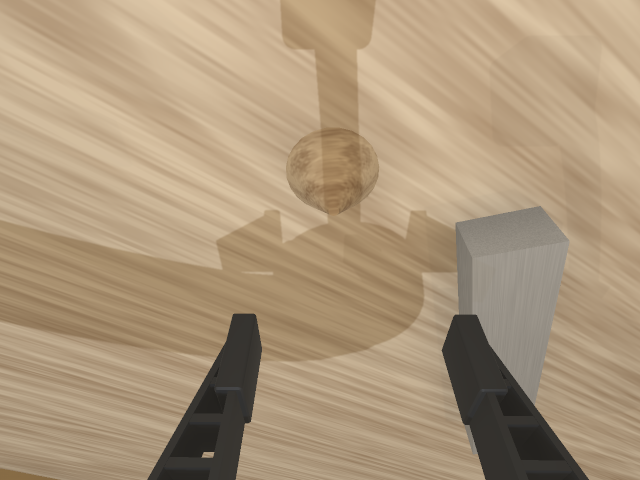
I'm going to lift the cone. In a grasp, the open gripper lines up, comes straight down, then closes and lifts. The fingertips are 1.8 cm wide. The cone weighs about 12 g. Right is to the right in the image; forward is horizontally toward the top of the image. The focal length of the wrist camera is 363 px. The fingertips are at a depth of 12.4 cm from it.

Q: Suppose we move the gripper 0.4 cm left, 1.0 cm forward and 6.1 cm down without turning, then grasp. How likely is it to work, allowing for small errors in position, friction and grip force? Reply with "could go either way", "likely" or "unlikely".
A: could go either way

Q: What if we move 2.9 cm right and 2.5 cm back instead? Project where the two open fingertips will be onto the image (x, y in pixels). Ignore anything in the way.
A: (340, 373) and (507, 374)

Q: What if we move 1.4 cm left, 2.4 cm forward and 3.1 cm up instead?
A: (170, 379) and (444, 381)
